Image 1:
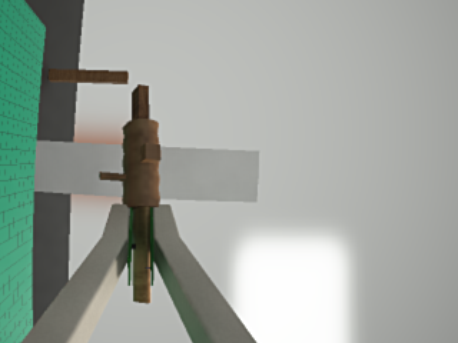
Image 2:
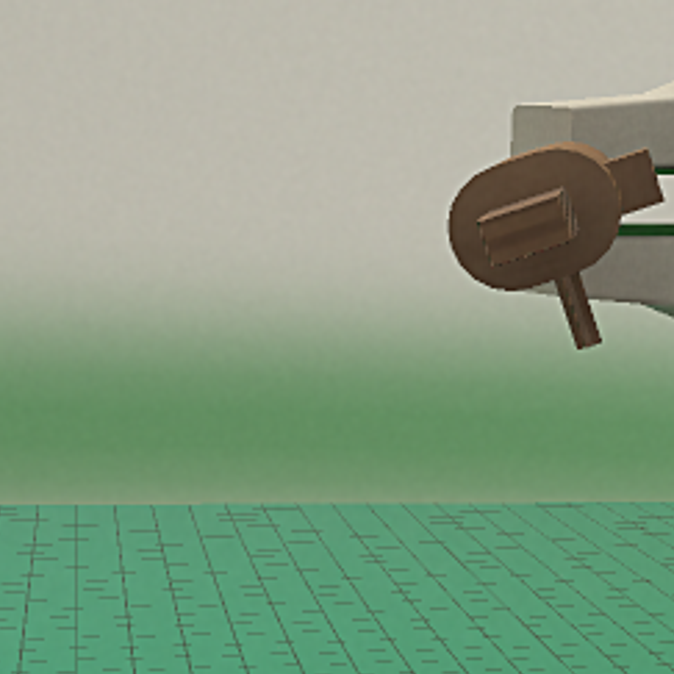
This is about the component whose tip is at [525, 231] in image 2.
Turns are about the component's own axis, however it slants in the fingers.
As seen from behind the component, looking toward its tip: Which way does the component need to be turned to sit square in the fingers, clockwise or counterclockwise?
counterclockwise
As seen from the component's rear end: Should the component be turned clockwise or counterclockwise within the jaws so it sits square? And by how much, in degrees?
counterclockwise, 20°
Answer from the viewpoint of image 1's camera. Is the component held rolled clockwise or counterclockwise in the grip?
clockwise
